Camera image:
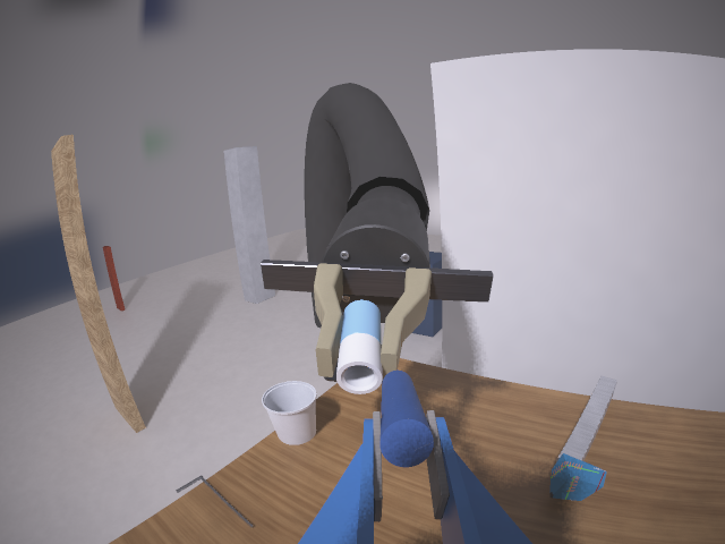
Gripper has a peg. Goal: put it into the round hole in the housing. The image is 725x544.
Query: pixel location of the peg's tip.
(397, 385)
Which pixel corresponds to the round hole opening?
(359, 378)
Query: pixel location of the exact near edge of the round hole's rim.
(358, 367)
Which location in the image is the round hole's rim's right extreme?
(374, 378)
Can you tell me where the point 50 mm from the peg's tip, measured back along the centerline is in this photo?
(404, 426)
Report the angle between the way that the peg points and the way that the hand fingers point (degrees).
29°
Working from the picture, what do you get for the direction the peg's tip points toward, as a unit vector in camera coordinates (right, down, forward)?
[0.05, 0.10, 0.99]
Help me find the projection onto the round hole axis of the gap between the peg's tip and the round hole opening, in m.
0.0041 m
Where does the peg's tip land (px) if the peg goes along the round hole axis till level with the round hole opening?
(396, 377)
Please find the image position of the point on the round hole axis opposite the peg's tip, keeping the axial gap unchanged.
(358, 385)
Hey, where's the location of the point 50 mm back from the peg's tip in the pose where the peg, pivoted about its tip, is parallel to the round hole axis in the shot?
(404, 502)
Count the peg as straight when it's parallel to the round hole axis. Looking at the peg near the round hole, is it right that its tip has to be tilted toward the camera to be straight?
Yes
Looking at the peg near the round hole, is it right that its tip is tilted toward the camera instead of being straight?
No
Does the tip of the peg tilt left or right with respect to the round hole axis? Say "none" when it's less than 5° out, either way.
none
